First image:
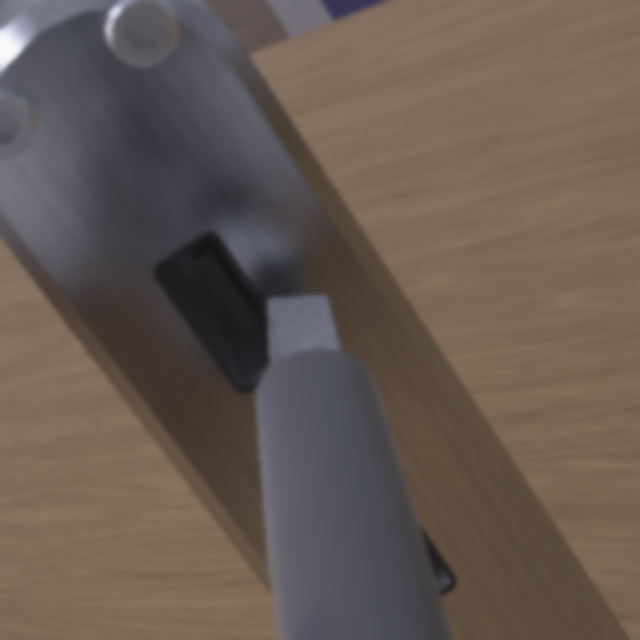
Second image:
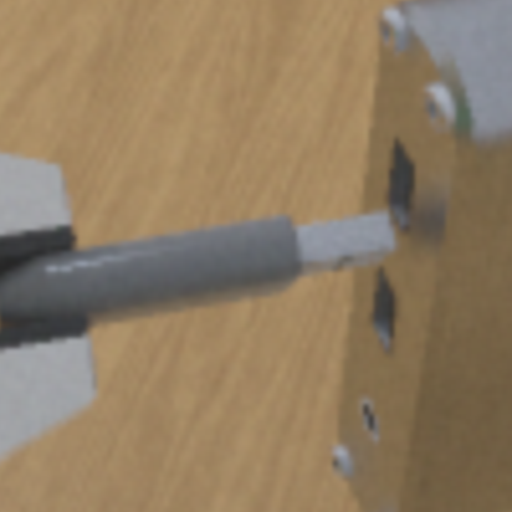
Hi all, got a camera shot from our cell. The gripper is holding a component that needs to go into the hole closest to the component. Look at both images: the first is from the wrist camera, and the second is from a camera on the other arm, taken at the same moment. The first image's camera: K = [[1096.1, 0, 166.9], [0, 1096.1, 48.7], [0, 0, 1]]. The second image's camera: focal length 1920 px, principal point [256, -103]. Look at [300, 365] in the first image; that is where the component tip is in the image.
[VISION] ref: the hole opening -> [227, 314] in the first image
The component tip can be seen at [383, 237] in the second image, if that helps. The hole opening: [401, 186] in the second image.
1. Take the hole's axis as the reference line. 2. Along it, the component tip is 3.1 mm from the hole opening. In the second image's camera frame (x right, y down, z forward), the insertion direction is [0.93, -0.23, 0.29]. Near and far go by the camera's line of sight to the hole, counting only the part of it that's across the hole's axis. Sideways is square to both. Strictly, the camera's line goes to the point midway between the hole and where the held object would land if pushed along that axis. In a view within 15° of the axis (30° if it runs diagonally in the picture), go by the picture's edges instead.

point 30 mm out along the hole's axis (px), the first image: [329, 576]
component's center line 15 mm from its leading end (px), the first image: [326, 502]
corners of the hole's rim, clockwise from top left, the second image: [397, 139], [413, 169], [405, 232], [388, 203]
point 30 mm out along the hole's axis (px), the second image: [166, 258]
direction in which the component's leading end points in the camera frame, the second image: [0.97, -0.13, 0.18]
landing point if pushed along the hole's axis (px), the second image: [406, 230]
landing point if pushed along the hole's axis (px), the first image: [291, 346]

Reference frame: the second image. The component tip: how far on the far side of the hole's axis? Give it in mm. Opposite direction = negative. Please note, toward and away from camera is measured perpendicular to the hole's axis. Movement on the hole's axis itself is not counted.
3.0

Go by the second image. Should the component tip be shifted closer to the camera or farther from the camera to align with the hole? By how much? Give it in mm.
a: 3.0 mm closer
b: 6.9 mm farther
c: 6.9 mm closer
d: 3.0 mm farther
a

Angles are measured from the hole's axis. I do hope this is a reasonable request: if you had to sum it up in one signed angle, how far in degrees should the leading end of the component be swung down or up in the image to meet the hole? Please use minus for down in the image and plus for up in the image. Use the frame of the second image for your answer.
+7°

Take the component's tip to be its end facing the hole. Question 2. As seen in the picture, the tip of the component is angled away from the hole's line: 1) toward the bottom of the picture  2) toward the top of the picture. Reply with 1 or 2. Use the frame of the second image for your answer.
1

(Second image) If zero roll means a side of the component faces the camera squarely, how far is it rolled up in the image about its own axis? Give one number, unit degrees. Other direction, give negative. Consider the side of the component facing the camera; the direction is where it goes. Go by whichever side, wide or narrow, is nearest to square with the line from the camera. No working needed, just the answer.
7

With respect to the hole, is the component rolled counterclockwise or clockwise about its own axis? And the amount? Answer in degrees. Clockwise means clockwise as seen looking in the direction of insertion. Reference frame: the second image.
28° clockwise

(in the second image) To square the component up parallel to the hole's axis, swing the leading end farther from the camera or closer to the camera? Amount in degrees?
5° farther

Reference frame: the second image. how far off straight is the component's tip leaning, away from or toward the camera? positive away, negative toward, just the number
-5°

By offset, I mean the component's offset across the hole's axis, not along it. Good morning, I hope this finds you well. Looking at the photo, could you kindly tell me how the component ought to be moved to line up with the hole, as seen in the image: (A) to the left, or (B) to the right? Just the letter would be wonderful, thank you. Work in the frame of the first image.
A

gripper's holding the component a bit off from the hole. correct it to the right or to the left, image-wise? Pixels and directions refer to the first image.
to the left
